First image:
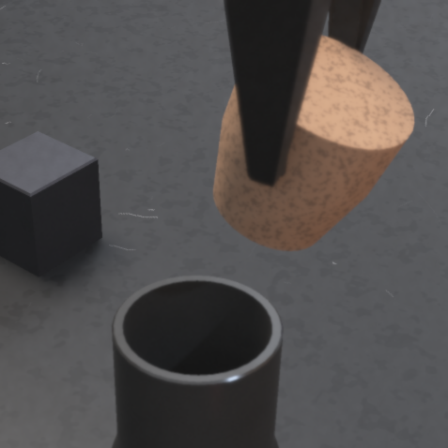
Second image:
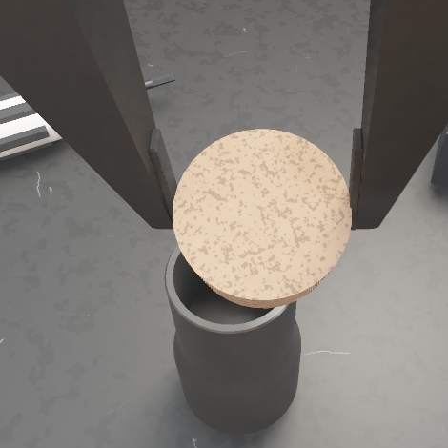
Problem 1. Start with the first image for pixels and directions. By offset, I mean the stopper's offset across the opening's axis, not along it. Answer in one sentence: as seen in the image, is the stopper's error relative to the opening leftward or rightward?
Its error is rightward.

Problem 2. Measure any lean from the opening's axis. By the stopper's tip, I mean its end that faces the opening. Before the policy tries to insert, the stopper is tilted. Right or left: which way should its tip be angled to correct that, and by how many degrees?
Right, 19 degrees

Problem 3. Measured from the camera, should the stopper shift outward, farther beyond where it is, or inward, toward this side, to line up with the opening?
Inward

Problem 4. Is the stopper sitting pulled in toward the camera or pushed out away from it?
Pushed out away from the camera, 4.1 mm.

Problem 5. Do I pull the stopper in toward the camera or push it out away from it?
Pull it in toward the camera, 4.1 mm.

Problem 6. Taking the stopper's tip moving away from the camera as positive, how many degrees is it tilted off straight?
7°

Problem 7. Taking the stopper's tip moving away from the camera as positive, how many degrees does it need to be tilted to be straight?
-7°
